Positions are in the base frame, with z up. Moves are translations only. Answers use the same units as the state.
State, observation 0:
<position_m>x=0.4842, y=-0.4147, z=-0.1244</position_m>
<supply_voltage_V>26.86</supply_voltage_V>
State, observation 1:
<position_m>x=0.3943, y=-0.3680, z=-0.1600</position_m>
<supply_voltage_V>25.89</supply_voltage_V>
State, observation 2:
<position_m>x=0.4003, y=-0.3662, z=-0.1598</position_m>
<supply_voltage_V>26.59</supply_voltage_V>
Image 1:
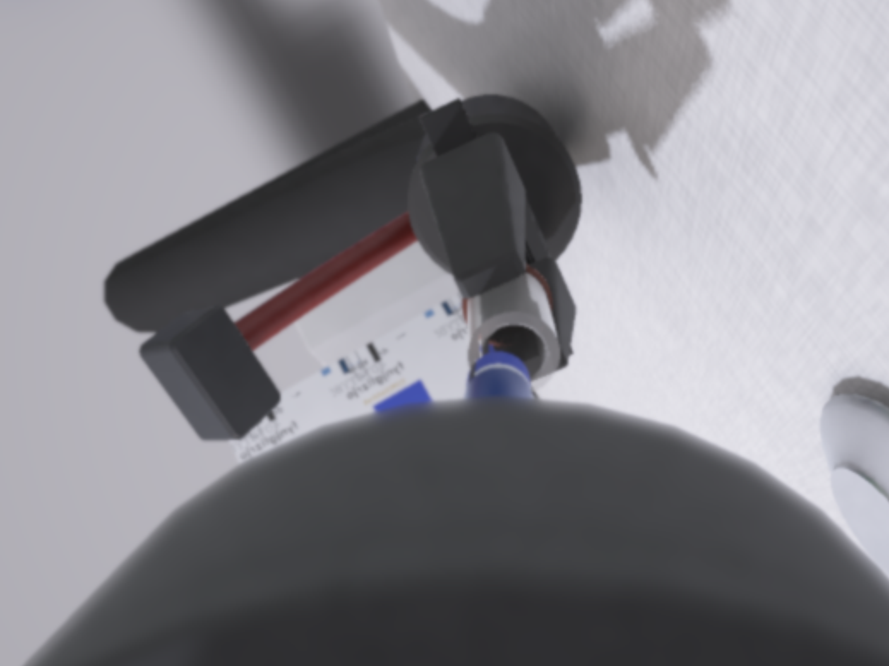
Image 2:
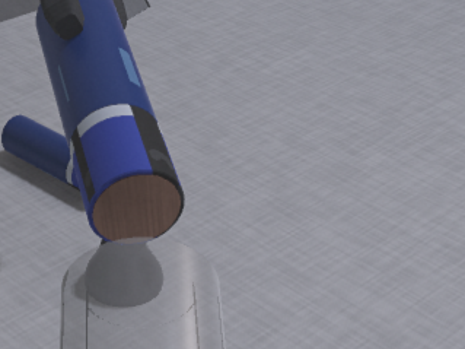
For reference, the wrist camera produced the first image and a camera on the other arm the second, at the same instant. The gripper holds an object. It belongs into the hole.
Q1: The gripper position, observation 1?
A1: x=0.3943, y=-0.3680, z=-0.1600

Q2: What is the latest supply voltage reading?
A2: 26.59 V
